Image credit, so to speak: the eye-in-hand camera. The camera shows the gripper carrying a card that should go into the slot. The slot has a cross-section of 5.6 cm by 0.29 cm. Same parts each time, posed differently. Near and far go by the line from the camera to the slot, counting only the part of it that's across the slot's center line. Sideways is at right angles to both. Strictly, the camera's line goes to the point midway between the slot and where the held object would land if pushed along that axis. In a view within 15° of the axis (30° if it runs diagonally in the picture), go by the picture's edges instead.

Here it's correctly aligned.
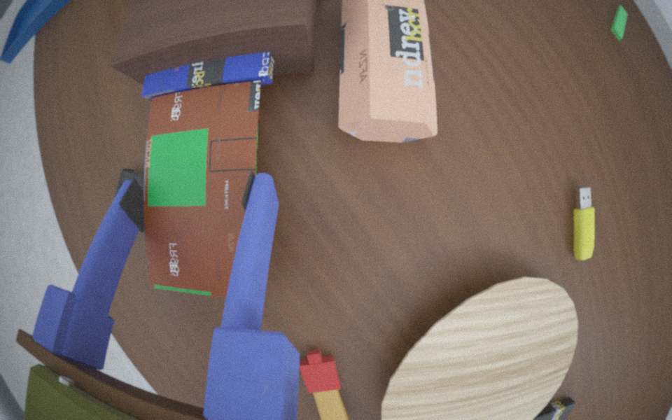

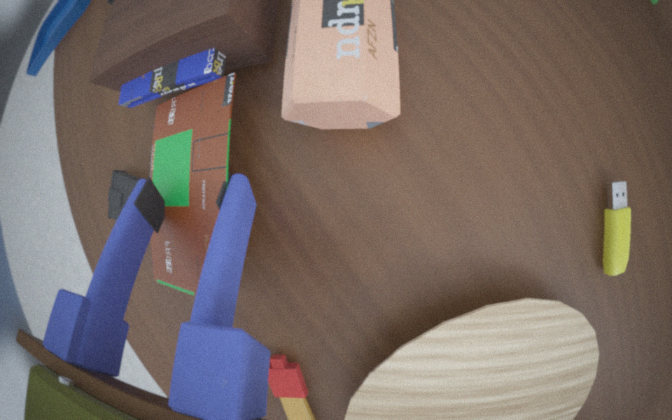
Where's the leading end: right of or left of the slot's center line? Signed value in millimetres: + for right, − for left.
12
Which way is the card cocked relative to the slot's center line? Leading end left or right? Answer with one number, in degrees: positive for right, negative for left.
1.8
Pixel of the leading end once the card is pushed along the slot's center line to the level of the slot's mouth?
(190, 89)

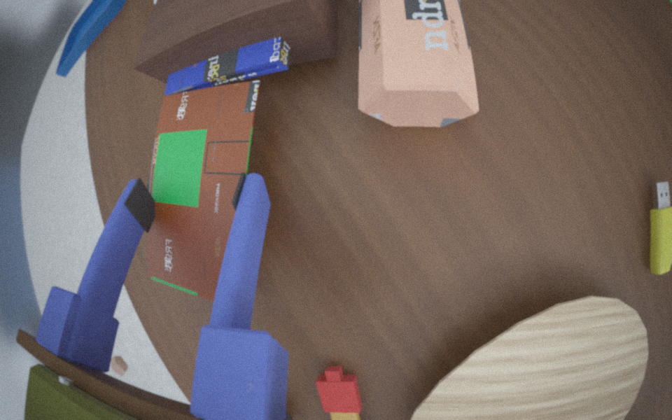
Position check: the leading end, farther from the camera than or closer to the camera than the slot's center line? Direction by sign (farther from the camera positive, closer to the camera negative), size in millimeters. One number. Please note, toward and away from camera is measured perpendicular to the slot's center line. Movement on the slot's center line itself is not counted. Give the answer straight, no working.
3
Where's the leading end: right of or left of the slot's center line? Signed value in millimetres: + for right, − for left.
-5
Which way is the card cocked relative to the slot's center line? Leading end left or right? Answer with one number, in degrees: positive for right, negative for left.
3.4
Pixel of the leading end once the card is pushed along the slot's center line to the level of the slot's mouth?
(206, 83)

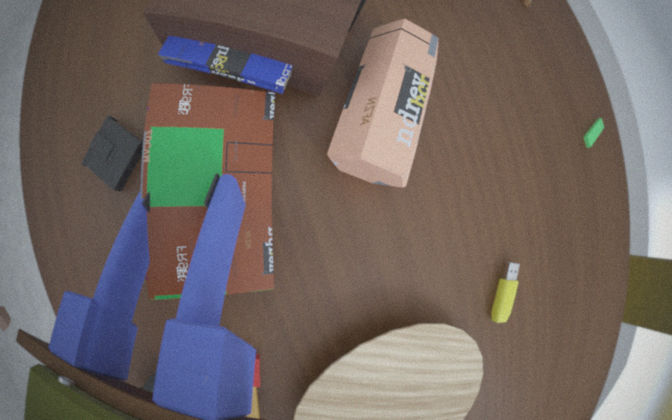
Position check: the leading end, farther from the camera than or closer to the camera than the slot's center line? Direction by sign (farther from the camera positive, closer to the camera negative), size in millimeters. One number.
-3
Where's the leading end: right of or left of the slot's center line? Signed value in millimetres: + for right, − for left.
2
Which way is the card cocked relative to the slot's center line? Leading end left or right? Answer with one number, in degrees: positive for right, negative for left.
-16.8
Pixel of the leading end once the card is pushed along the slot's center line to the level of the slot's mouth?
(221, 70)

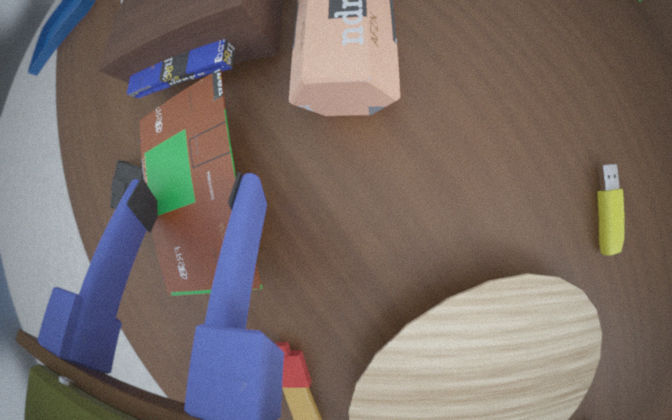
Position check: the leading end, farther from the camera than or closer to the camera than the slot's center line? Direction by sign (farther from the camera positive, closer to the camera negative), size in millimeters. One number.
-2
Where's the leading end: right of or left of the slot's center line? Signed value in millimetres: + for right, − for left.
2
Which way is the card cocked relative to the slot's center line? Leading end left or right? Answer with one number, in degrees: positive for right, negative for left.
-9.2
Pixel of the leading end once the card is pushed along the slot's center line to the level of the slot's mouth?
(177, 79)

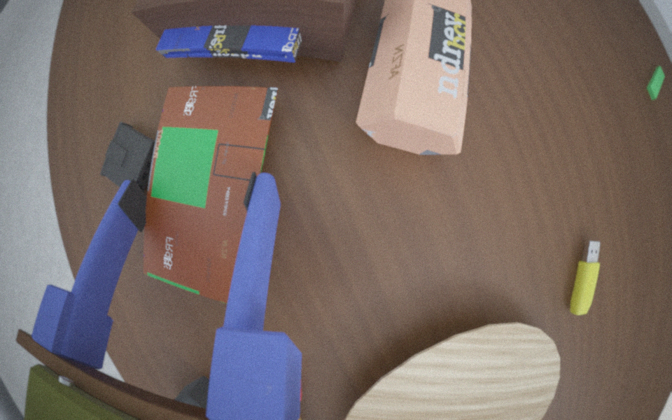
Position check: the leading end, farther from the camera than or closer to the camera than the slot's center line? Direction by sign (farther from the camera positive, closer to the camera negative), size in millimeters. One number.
8
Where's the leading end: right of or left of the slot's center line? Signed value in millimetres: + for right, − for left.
4
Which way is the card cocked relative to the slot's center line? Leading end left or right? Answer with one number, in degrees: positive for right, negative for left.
-2.6
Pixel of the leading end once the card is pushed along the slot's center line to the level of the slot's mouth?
(225, 62)

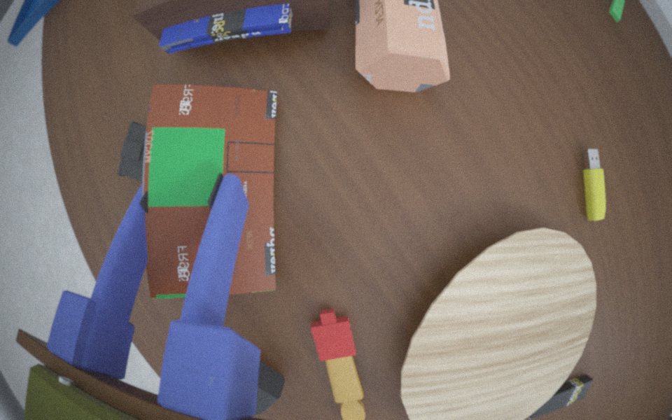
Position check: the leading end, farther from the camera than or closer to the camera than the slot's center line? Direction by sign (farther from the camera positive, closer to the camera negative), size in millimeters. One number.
2
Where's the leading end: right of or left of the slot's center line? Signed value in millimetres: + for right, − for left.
1
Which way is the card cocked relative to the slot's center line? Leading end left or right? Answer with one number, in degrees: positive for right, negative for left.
0.0
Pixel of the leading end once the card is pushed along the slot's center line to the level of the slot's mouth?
(222, 39)

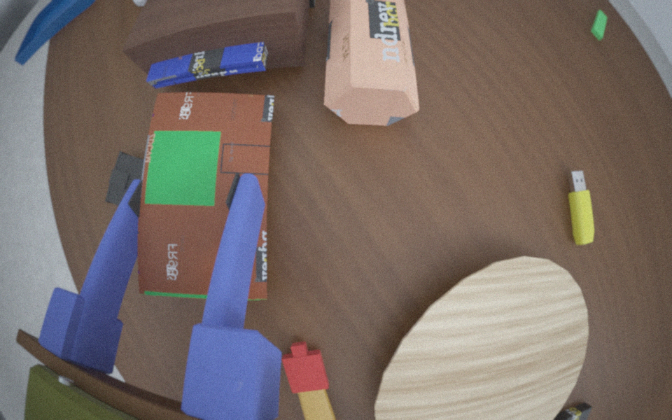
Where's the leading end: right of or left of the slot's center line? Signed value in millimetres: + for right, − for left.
8
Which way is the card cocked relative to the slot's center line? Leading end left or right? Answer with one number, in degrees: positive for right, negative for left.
0.0
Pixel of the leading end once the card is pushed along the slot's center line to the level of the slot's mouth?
(218, 71)
